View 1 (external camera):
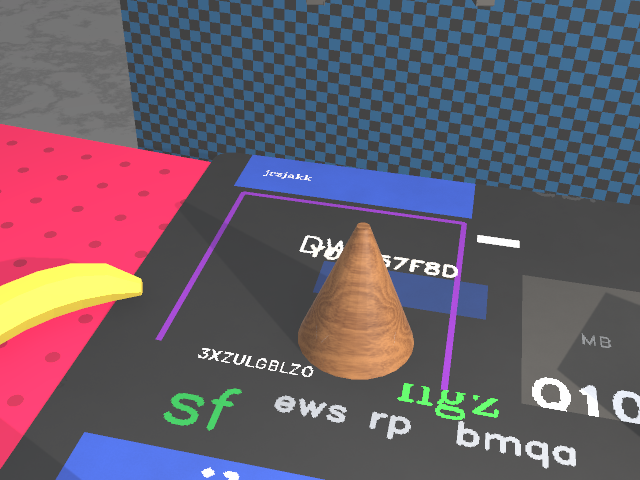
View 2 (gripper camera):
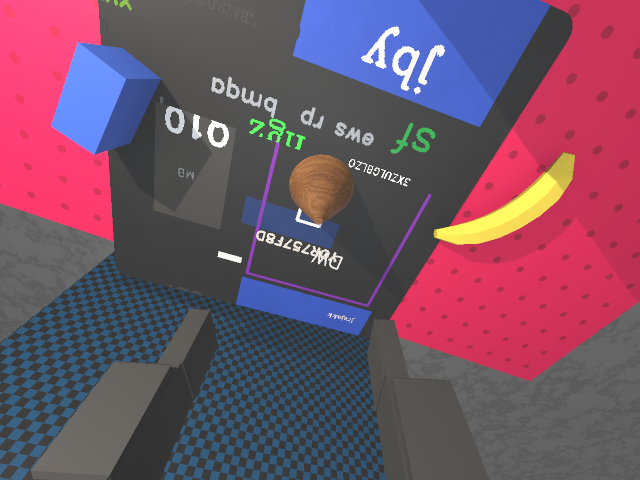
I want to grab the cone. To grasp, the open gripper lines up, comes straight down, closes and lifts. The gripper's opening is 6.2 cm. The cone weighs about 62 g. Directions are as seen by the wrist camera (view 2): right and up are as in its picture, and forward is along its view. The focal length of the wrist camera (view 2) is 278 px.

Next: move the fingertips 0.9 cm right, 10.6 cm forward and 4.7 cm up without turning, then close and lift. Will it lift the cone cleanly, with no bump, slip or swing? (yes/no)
no
